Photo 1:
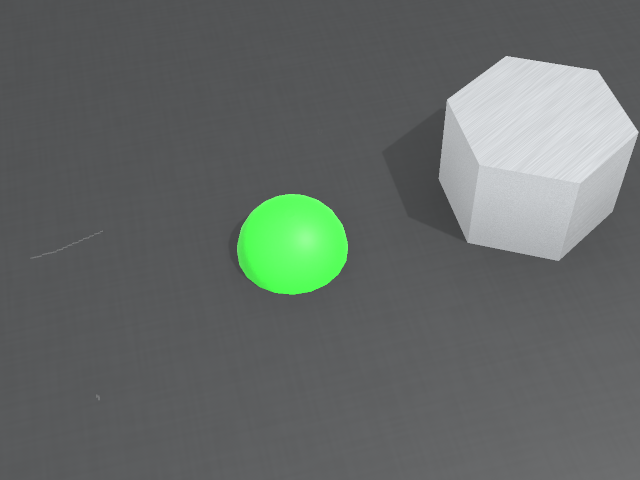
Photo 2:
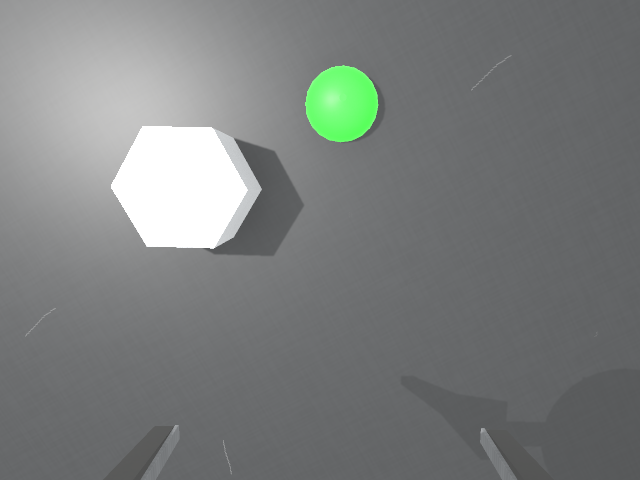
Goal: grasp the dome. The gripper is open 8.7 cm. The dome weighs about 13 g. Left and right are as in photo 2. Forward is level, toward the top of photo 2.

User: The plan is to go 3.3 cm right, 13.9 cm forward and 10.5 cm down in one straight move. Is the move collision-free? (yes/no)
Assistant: yes
